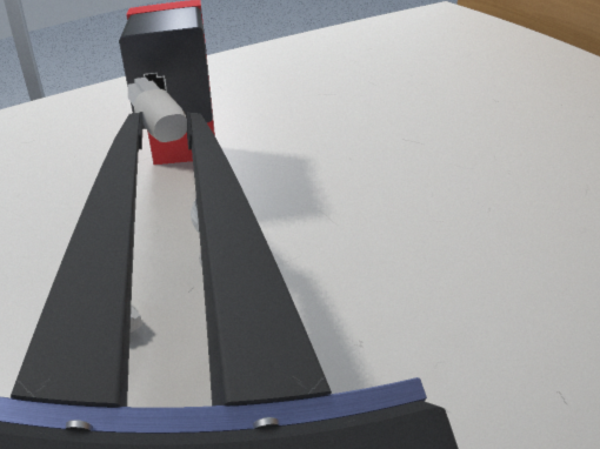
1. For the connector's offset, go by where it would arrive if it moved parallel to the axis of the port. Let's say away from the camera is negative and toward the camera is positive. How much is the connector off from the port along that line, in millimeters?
+3.2 mm

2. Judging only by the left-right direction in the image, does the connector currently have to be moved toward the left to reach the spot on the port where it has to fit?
No

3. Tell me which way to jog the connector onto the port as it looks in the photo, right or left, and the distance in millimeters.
Right, 5.1 millimeters

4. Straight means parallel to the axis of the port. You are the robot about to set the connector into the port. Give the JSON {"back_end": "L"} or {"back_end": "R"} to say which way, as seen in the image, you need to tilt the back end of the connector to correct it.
{"back_end": "L"}

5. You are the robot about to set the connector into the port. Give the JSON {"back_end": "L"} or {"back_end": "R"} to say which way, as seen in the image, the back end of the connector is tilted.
{"back_end": "R"}

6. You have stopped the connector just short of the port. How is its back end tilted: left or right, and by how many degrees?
Right, 24°

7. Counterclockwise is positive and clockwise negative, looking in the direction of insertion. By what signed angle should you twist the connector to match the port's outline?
+8°

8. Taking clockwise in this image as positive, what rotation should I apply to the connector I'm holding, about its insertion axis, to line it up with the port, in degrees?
-8°

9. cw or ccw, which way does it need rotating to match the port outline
ccw
